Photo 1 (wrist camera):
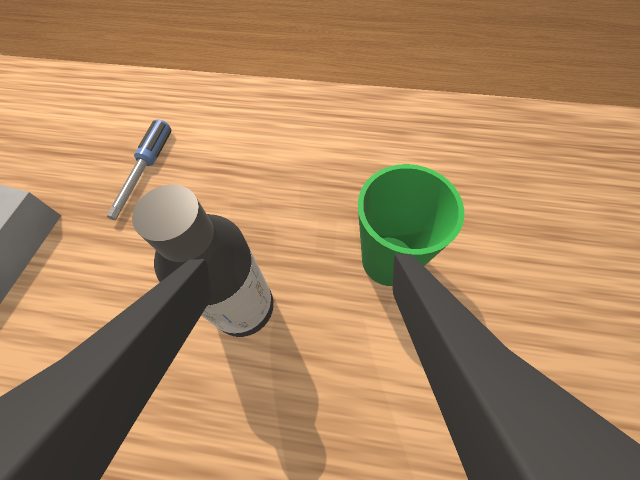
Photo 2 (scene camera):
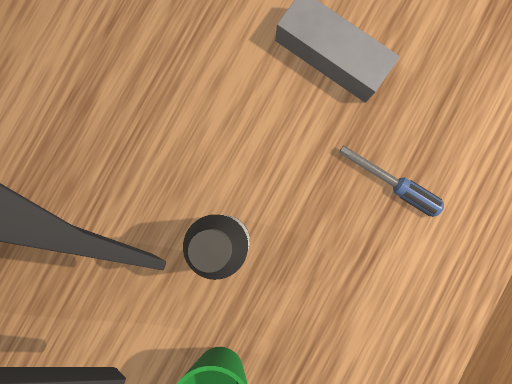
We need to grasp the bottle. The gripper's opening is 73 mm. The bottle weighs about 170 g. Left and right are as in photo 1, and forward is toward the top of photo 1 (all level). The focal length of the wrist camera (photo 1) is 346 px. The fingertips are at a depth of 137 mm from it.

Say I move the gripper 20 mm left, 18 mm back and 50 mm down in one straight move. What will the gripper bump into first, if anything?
Nothing

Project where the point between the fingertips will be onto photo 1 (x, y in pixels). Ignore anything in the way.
[267, 343]

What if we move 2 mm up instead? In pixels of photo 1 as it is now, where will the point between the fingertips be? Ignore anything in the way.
[300, 274]

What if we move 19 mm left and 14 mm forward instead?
[256, 244]

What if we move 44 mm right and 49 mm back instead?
[431, 415]

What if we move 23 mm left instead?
[244, 276]
